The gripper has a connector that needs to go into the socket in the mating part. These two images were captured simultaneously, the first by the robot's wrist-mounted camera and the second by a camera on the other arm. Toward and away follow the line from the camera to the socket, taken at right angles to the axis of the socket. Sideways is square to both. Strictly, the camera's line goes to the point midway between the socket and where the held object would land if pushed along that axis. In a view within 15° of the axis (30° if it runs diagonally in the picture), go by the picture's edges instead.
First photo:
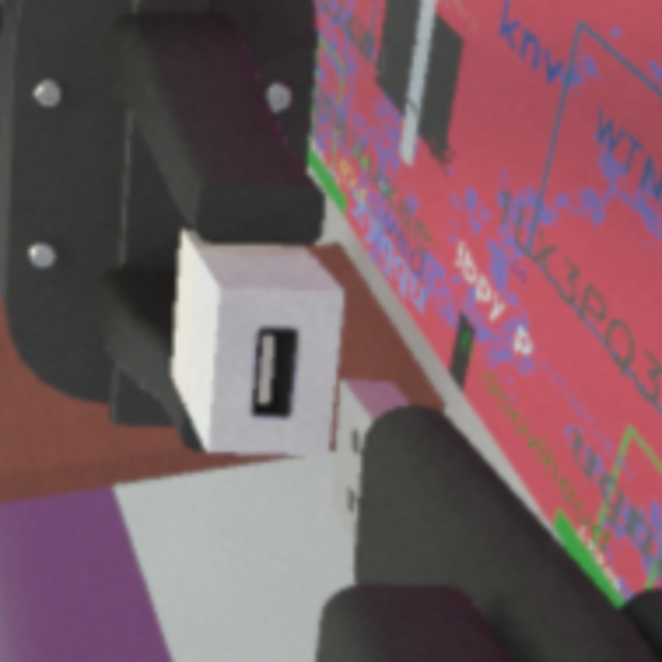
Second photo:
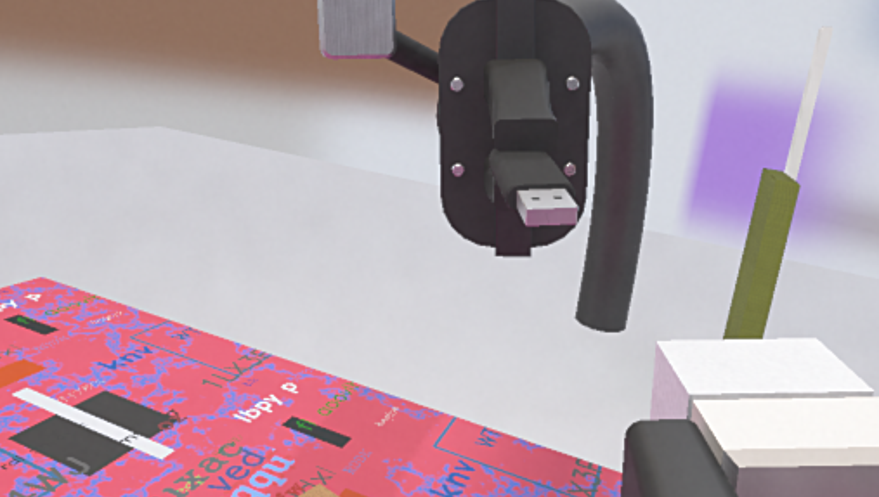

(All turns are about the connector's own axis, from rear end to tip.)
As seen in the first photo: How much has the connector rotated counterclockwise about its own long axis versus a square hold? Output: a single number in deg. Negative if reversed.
0

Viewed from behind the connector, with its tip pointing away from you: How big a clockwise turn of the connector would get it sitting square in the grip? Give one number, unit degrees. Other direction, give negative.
0

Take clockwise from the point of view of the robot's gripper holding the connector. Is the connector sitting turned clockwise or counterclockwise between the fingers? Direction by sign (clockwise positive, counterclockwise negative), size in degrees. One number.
0
